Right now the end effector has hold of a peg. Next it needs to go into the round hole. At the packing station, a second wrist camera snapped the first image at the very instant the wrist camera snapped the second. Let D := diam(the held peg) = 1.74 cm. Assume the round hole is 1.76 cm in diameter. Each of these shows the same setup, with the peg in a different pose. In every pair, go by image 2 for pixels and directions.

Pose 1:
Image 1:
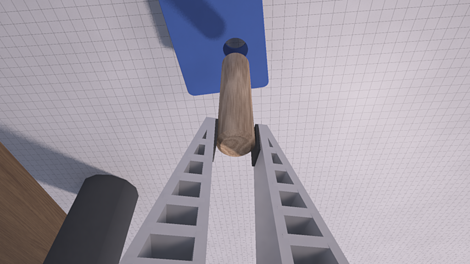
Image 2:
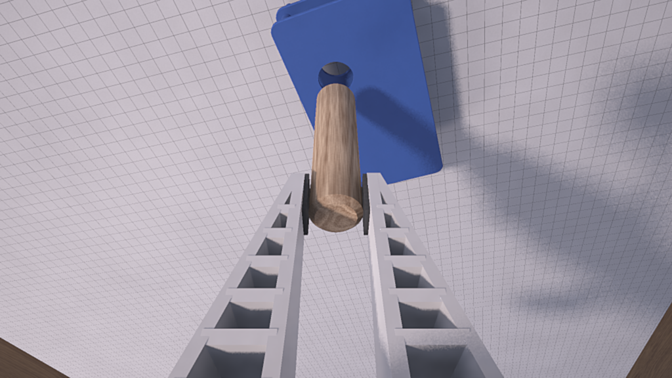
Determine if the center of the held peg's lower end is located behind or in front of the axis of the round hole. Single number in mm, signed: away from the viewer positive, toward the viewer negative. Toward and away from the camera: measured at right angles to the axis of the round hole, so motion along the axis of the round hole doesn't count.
0
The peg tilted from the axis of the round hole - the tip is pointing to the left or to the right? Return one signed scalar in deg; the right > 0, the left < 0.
0
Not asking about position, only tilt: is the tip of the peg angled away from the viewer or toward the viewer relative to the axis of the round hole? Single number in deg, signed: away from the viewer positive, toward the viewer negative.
0
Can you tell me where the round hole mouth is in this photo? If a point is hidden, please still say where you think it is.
(335, 78)

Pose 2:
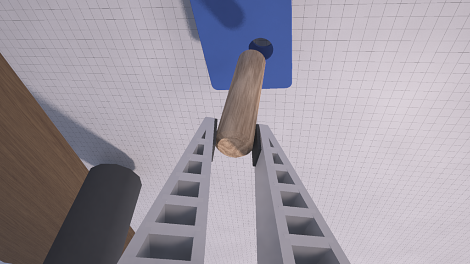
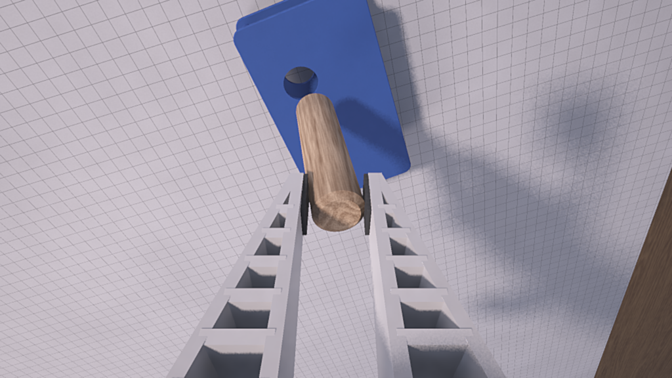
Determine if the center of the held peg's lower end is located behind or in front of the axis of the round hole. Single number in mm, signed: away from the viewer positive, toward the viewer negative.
4
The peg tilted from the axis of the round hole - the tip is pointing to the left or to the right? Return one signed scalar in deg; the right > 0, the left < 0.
0
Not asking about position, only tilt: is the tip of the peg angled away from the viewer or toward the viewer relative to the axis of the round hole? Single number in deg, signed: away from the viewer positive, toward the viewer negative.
0
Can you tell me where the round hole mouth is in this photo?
(301, 83)

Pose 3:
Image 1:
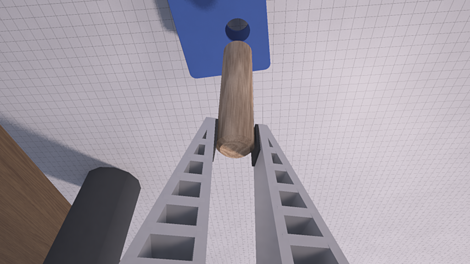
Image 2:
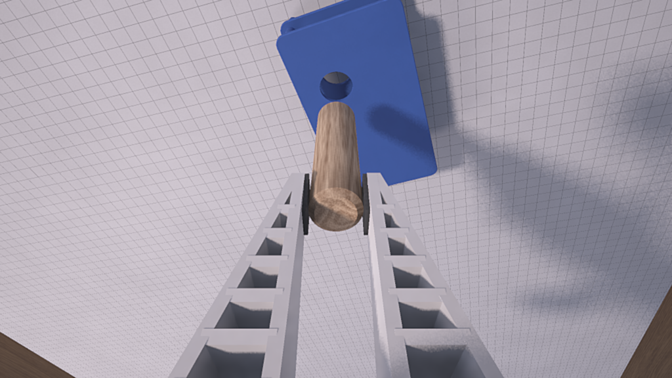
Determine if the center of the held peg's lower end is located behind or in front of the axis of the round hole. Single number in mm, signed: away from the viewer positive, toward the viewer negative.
0
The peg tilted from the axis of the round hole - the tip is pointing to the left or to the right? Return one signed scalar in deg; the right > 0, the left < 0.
0
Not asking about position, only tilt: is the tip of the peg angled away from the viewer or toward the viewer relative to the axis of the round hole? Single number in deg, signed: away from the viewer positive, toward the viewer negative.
8
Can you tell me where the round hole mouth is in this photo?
(336, 87)
